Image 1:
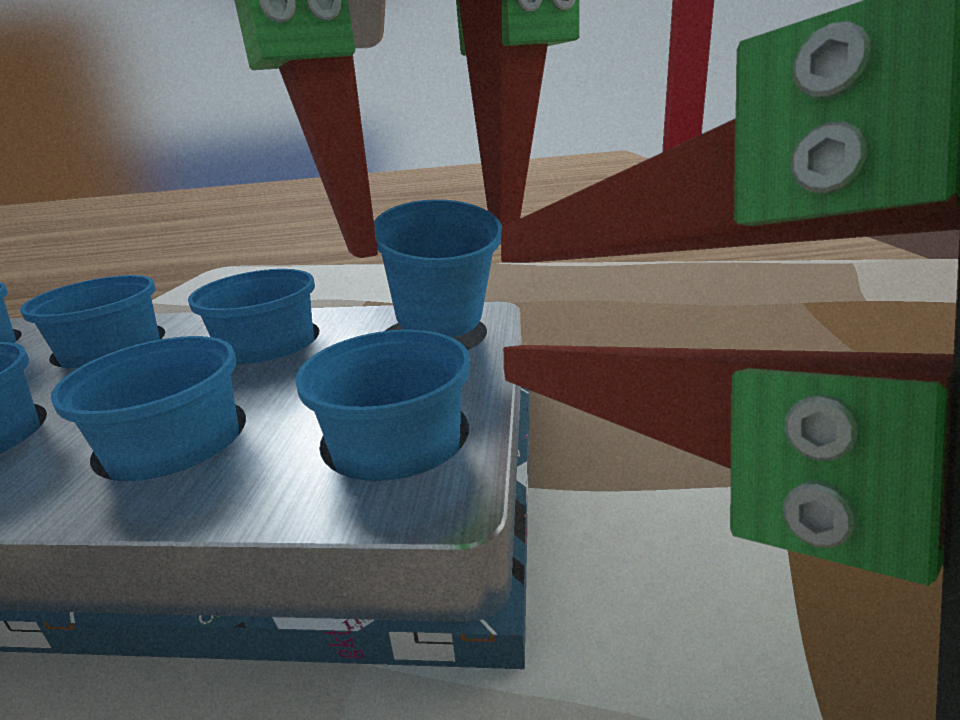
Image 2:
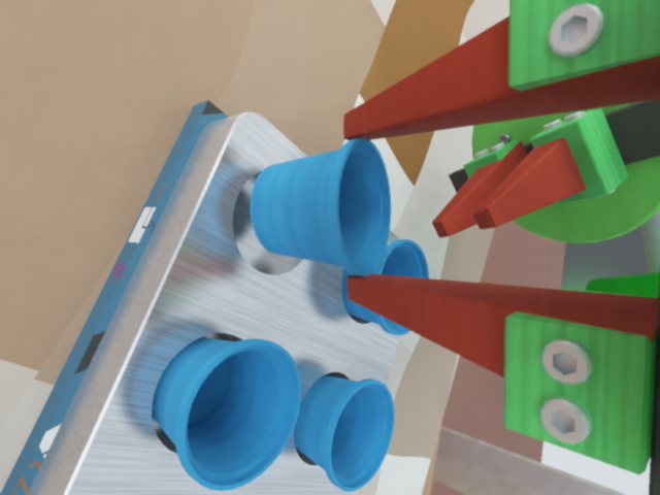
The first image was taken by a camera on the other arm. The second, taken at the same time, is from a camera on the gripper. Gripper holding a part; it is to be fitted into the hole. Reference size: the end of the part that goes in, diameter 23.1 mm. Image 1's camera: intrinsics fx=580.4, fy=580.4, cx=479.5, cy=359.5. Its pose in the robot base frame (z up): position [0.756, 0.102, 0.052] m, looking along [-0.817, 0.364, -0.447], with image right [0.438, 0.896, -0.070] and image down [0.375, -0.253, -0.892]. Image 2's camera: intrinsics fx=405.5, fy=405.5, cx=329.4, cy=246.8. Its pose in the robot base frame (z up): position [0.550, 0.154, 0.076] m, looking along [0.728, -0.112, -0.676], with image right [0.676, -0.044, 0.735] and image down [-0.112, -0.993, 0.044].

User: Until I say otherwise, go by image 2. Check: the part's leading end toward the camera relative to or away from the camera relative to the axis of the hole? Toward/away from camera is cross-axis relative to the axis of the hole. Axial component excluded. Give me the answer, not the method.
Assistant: Toward
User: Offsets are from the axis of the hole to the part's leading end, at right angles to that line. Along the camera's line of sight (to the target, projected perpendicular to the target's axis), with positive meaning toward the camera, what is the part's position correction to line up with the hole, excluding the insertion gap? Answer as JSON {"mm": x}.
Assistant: {"mm": -3.2}
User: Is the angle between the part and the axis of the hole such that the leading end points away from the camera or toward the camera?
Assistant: Toward
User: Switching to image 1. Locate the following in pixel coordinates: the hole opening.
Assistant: (432, 334)
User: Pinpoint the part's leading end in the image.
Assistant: (438, 312)
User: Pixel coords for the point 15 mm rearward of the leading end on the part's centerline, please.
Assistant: (437, 263)
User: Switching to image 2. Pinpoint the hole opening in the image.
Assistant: (277, 222)
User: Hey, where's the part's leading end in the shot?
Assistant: (279, 209)
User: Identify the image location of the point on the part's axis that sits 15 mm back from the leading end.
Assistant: (329, 208)
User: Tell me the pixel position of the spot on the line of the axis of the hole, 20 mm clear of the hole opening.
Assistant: (331, 222)
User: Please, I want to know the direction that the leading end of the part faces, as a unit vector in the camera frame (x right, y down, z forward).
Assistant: [-0.88, -0.03, 0.48]
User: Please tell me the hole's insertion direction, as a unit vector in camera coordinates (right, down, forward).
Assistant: [-0.74, -0.04, 0.68]
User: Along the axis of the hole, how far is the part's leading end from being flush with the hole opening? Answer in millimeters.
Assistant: 4.5 mm
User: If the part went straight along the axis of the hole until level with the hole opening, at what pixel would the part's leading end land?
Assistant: (268, 210)
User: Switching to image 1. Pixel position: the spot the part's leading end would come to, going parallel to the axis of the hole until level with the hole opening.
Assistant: (440, 327)
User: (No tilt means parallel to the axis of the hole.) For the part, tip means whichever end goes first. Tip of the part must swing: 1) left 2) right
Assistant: 2
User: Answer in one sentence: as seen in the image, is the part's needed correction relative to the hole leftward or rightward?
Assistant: Its needed correction is leftward.
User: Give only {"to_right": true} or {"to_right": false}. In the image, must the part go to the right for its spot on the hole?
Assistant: {"to_right": false}
